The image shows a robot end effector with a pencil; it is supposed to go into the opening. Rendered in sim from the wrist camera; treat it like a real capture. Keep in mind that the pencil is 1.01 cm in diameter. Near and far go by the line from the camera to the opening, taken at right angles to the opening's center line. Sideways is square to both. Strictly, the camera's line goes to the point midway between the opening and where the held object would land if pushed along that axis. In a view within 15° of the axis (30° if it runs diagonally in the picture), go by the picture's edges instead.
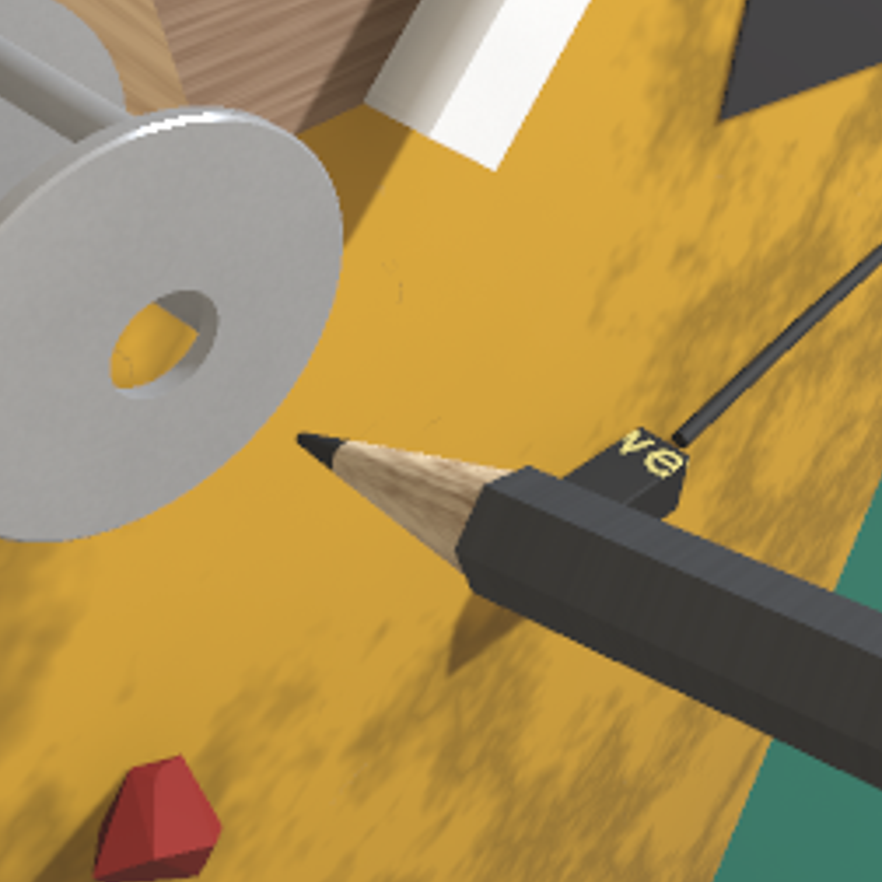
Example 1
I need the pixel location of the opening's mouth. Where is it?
[166, 345]
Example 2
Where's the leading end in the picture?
[299, 437]
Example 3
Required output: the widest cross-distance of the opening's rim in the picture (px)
130 px
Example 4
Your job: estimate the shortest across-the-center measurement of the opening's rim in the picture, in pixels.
82 px
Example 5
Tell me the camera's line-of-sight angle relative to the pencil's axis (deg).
47 degrees
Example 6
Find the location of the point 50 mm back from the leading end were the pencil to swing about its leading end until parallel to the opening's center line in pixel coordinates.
[789, 777]
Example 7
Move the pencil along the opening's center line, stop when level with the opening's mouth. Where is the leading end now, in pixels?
[149, 332]
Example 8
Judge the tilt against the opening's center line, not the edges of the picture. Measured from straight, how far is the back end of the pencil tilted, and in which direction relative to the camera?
8°, toward the camera
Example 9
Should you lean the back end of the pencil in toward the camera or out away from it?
away
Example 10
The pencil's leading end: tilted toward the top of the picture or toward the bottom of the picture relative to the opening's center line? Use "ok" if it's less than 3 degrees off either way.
down
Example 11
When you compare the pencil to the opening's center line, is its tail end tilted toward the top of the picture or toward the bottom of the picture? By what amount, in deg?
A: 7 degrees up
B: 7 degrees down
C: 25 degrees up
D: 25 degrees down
A
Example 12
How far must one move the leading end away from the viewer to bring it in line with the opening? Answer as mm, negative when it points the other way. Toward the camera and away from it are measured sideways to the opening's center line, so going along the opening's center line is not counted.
+2.8
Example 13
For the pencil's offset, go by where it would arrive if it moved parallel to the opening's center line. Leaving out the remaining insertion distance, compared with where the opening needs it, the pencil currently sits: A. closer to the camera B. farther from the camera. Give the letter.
A
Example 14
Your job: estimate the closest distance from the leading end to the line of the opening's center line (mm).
2.8 mm
